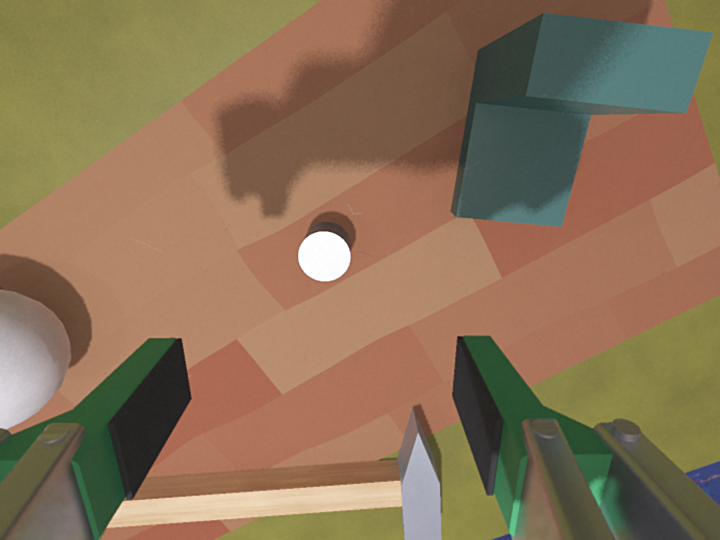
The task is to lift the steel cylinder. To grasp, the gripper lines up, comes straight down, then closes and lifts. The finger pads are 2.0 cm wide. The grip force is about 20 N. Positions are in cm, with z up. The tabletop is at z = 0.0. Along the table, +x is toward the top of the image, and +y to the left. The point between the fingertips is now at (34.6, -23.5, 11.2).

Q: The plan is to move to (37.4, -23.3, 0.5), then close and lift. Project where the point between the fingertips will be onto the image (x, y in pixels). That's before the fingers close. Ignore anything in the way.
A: (330, 201)

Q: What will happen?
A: The fingers miss it, and close on air.

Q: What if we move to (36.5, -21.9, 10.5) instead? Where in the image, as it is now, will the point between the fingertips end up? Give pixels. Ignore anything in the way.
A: (262, 295)

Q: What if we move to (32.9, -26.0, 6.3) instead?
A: (391, 334)
